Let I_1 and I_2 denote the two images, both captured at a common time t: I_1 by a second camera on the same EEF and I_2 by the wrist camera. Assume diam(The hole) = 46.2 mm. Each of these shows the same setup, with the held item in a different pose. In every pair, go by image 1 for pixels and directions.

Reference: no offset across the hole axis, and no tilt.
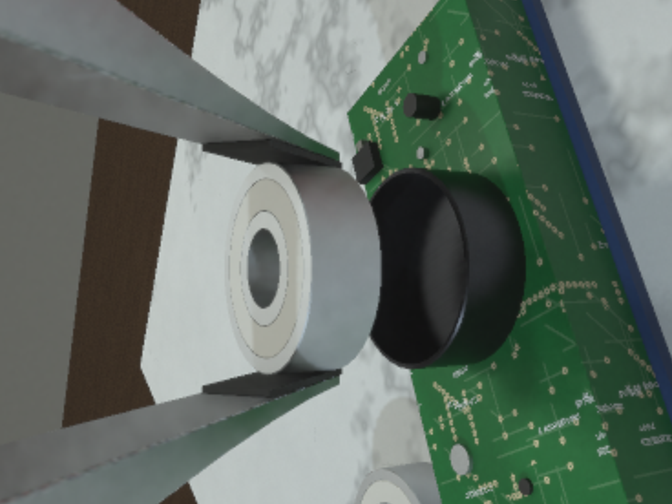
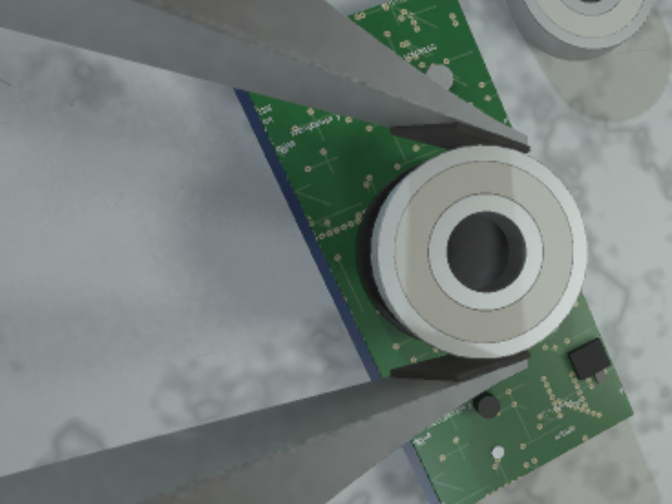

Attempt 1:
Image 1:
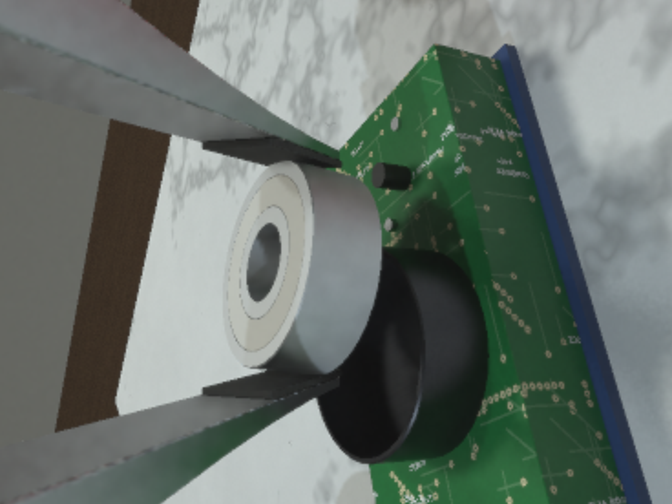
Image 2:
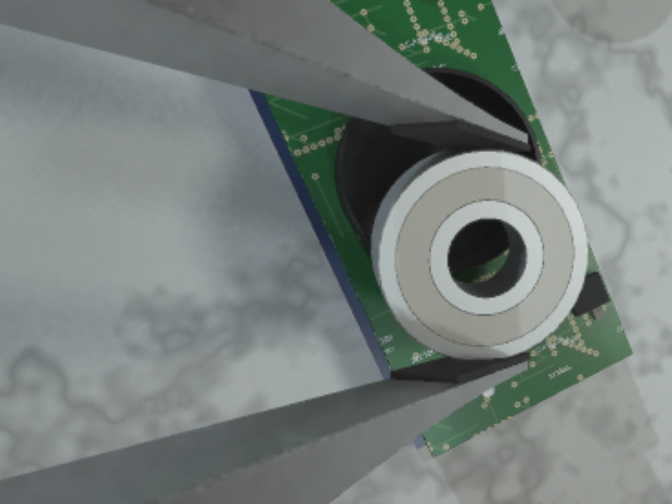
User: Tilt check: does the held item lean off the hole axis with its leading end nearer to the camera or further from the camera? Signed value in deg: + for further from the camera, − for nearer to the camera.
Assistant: 0
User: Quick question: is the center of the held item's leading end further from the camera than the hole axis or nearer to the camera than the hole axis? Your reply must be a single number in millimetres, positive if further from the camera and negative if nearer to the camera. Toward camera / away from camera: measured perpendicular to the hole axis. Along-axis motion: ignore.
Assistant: 5.1
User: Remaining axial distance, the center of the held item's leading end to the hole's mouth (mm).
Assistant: 6.6 mm

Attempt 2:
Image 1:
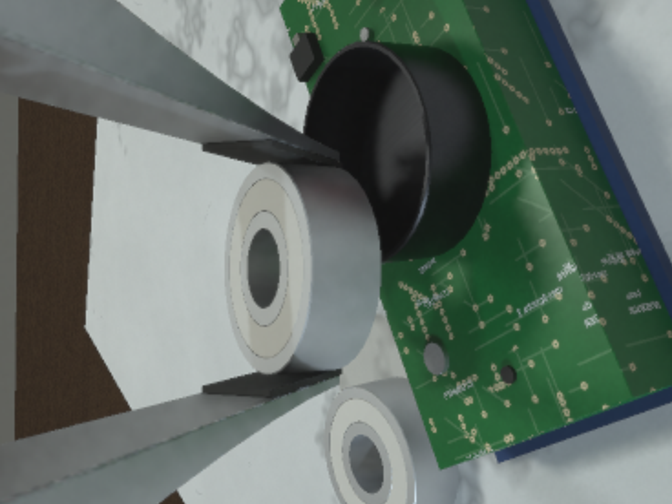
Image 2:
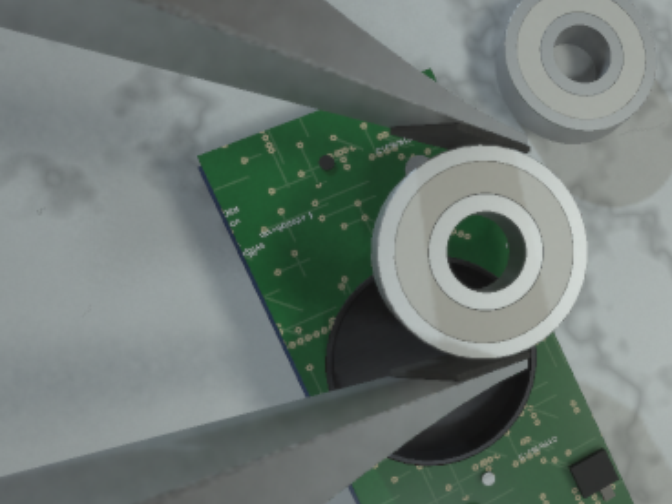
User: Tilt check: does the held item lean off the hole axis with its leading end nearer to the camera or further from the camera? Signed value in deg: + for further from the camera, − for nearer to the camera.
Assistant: -4
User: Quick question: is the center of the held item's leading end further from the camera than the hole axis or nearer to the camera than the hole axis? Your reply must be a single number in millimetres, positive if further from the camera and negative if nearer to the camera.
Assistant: 8.0
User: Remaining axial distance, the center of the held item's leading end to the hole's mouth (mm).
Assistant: 5.4 mm

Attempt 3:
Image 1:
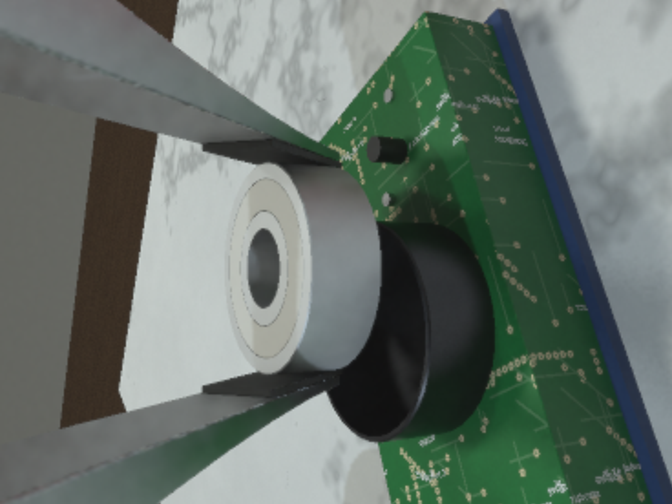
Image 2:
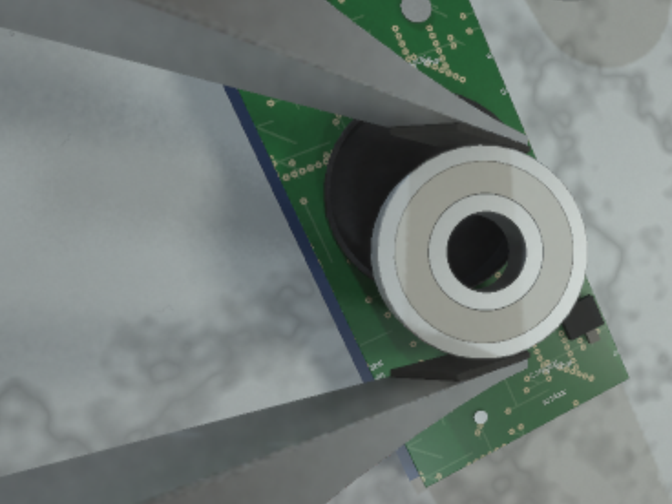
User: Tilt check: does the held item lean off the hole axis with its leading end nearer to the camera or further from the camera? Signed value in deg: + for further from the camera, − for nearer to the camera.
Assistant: 0
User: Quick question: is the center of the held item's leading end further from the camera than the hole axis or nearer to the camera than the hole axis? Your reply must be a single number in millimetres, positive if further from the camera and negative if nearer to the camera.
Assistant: 7.8
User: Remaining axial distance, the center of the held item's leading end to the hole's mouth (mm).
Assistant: 4.9 mm

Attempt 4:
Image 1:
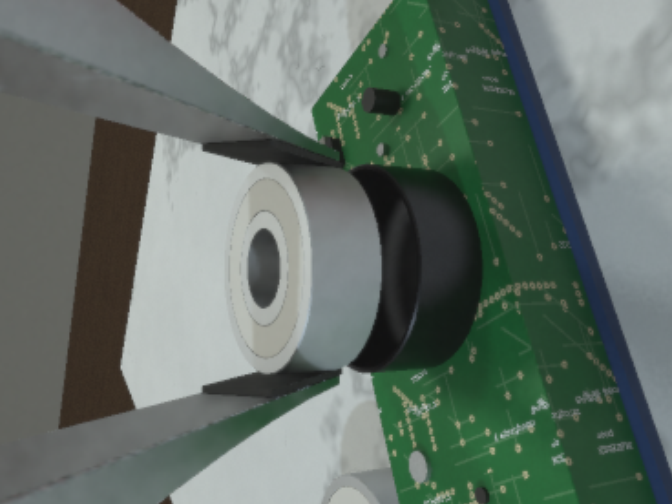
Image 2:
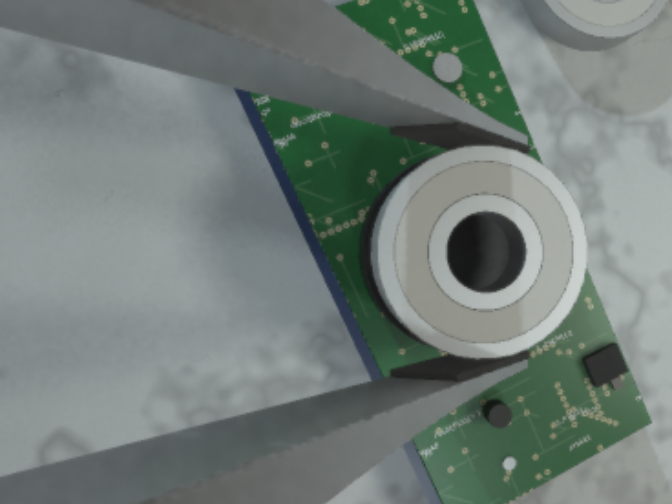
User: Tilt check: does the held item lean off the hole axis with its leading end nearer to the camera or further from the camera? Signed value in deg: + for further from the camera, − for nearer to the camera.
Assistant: 0
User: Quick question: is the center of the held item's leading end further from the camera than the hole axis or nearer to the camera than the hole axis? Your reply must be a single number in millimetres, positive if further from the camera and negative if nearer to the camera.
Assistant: -0.1
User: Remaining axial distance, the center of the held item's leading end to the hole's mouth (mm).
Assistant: 8.7 mm
